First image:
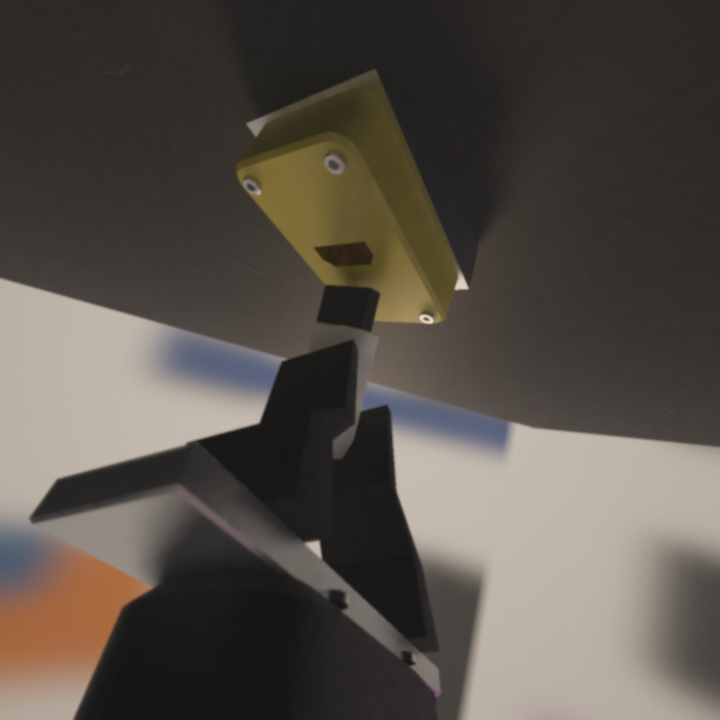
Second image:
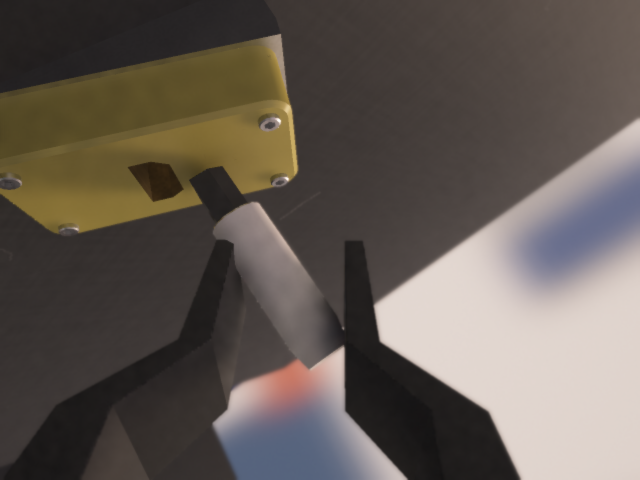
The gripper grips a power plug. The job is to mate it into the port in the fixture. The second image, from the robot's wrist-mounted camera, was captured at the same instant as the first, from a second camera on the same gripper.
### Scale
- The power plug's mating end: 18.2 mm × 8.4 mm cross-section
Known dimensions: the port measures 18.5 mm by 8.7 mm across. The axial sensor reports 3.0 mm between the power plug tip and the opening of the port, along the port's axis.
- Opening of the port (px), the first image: [345, 255]
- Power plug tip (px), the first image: [355, 290]
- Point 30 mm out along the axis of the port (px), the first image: [301, 344]
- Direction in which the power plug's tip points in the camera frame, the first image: [0.24, -0.97, 0.04]
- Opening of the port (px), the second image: [159, 181]
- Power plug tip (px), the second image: [211, 185]
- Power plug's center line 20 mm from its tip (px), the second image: [255, 250]
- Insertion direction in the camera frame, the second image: [-0.25, -0.90, 0.34]
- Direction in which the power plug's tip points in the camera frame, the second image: [-0.57, -0.79, 0.22]
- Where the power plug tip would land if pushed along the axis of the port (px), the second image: [209, 174]
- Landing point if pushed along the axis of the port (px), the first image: [359, 282]
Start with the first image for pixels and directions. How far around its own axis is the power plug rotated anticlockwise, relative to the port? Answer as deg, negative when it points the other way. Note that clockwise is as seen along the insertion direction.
+1
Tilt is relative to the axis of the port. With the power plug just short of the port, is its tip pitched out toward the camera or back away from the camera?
Out toward the camera
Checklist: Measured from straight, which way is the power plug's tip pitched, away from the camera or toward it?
The tip is pitched 17° toward the camera.
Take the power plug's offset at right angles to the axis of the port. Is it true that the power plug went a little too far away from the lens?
Yes
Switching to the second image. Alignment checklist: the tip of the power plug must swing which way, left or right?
right
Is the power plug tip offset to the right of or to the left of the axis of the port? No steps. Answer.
Right
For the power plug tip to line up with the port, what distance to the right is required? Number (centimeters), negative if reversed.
-1.21
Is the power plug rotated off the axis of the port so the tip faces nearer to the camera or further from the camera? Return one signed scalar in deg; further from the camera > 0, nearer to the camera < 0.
-1
